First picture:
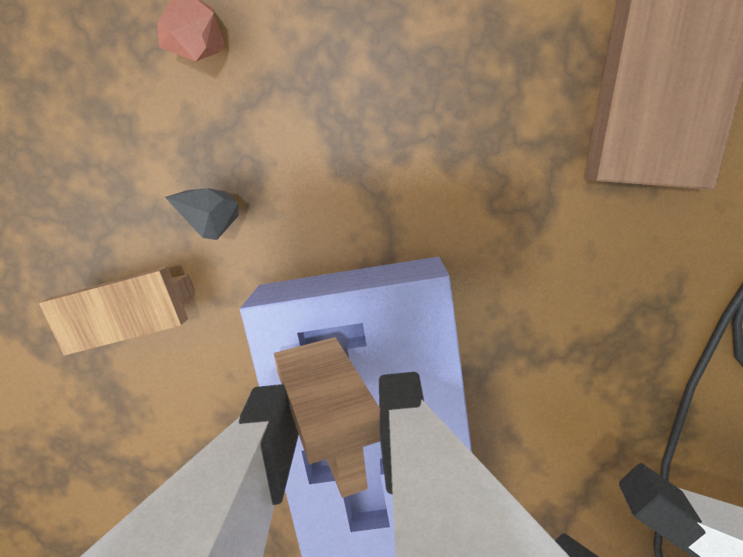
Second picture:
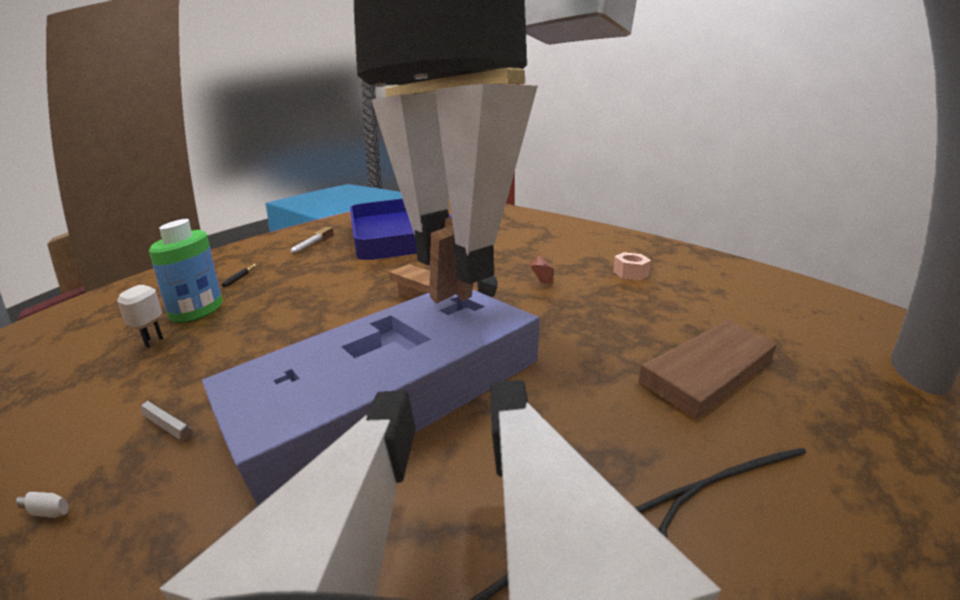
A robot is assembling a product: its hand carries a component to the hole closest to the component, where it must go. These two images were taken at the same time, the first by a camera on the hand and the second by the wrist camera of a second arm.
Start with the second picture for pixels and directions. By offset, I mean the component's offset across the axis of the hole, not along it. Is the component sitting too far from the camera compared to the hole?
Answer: Yes
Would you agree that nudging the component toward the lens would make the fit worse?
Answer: No
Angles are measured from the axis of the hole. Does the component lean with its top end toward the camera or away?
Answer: toward
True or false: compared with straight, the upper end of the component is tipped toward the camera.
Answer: True
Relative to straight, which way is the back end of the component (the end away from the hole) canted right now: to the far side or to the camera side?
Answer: Camera side
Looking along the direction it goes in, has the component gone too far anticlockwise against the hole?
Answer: No
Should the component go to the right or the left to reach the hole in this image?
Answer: The right
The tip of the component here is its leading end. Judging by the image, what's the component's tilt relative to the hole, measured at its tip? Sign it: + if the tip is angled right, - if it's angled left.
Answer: -5°
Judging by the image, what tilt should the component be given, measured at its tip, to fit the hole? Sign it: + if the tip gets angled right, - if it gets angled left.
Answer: 5°
